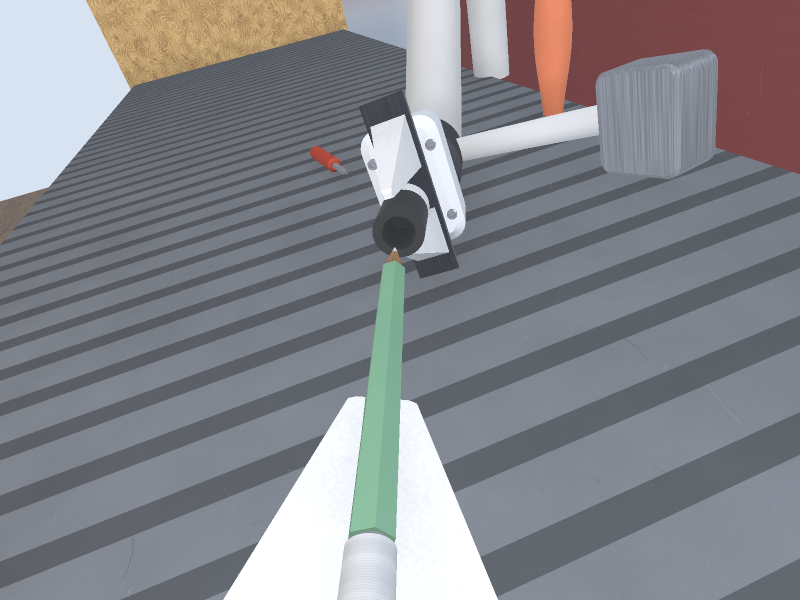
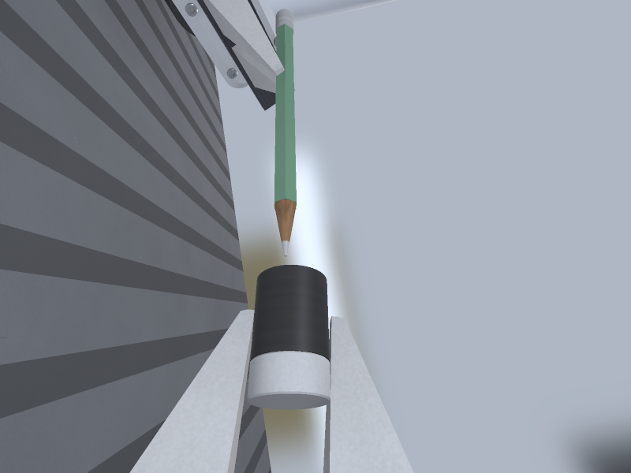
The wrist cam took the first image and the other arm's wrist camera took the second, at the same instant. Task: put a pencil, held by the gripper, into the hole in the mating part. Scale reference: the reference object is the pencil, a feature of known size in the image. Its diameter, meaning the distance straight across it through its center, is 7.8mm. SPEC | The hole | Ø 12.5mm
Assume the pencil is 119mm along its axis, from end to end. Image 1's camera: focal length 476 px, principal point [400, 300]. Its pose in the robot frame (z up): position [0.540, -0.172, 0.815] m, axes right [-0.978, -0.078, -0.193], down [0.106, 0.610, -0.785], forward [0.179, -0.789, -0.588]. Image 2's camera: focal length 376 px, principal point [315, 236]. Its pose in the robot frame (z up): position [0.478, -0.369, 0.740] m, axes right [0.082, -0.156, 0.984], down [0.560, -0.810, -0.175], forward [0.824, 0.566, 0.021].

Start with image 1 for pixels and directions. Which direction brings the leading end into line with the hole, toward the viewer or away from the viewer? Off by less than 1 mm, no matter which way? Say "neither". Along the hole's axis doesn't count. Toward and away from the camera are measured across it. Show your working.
Image 1: leading end at [394, 248], hole at [398, 233]
Image 2: leading end at [285, 255], hole at [292, 282]
Let g be the gap along the axis, d the offset away from image 1's camera, and s the offset to the right in image 1
s ≈ 0.3 mm
In image 1 it looks 5.4 mm out along the axis: 0.38 g + 0.92 d = 5.4
In image 2 it looks 7.4 mm out along the axis: 0.89 g - 0.26 d + 0.38 s = 7.4
Solving: g = 8.8 mm, d = 2.2 mm
=> Toward
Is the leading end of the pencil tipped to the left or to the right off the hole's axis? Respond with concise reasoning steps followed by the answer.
Leading end at [394, 248]
50 mm back along its center line: [388, 329]
If it were straight, that would be at [372, 327]
The difference has a component of 15.9 px to the right
At about 3.96 px/mm, that's 15.9 / 3.96 = 4.0 mm
Its tail end leans asin(4.0 / 50) = 5° that way, so its leading end points to the left
=> Left
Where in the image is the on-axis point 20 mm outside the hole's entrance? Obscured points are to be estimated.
[391, 256]
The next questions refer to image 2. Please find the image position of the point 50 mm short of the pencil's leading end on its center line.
[285, 129]
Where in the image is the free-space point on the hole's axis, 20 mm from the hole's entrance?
[293, 222]
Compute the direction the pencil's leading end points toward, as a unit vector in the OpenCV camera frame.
[0.04, 0.87, -0.50]
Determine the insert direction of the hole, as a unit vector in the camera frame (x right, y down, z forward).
[0.01, 0.83, -0.56]
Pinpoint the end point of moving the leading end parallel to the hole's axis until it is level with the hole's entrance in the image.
[284, 283]
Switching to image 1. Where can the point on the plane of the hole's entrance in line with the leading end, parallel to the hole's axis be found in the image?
[397, 238]
